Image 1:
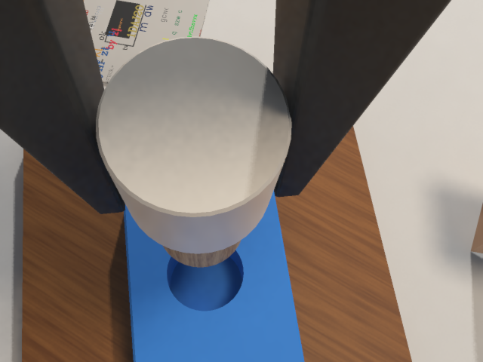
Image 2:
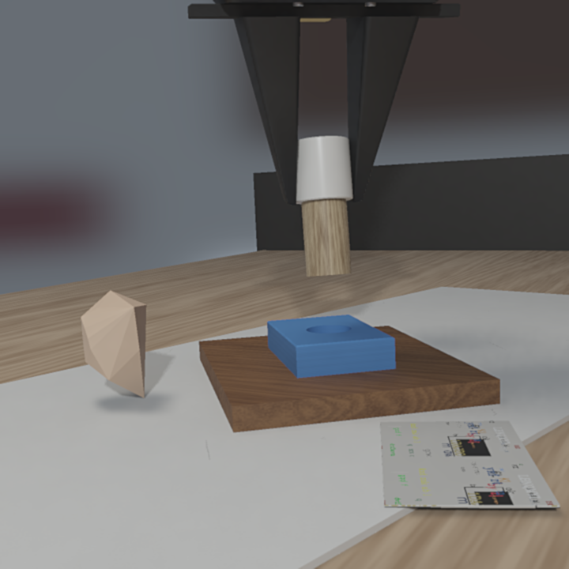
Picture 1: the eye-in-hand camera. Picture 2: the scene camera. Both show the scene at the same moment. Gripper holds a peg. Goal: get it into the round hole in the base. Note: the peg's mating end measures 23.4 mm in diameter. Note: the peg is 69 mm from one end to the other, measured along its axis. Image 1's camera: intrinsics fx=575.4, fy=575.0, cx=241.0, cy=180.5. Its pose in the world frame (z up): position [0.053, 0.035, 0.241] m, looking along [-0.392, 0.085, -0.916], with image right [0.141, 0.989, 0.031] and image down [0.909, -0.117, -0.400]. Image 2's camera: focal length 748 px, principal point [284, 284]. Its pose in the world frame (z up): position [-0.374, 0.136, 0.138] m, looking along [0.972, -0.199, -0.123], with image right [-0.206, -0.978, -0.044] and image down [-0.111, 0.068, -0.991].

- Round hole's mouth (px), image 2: [328, 329]
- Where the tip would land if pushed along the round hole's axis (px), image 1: [204, 255]
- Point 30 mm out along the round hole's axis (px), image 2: [326, 273]
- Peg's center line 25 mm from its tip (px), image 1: [199, 198]
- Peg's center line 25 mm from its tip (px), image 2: [325, 226]
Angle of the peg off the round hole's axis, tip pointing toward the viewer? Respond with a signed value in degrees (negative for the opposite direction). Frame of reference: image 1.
-6.2
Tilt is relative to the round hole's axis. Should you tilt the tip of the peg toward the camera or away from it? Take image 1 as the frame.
toward
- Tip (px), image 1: [200, 224]
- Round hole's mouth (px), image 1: [205, 272]
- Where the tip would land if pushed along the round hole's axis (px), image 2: [331, 330]
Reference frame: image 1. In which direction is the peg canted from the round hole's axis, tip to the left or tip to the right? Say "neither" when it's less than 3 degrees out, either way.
neither
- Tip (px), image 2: [329, 274]
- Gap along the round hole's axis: 0.030 m
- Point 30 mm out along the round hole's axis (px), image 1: [202, 243]
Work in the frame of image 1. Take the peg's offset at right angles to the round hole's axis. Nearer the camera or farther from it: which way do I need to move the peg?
Nearer the camera.
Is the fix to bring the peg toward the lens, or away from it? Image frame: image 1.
Toward the lens, 6 mm.
